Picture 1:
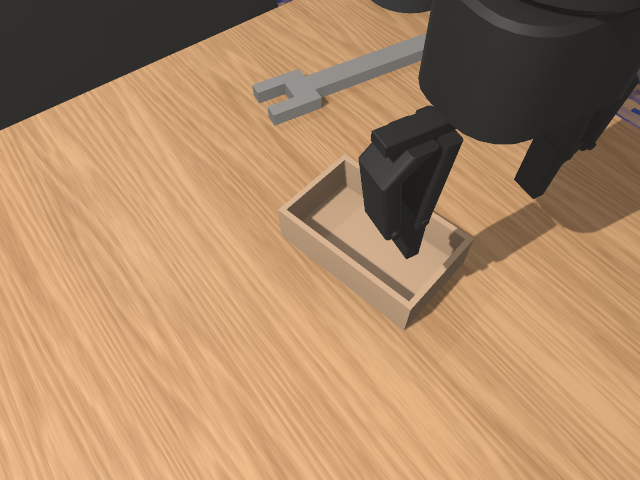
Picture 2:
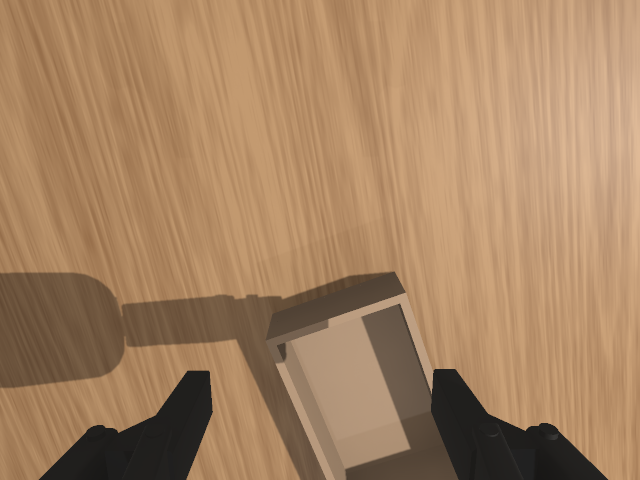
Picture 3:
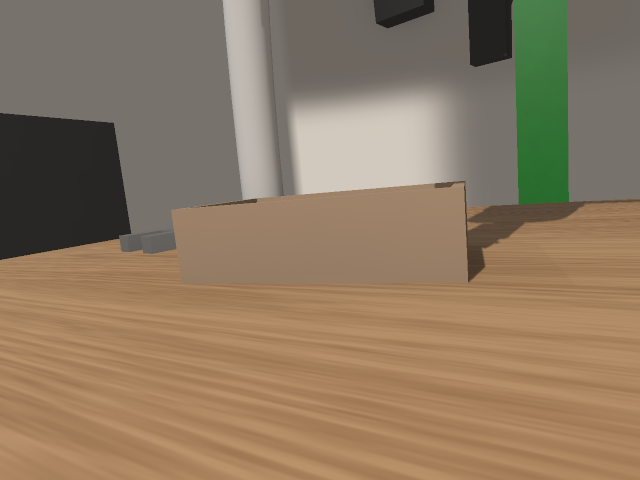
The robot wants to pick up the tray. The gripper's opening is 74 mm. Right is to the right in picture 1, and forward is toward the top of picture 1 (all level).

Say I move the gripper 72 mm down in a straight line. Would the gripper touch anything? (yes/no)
yes
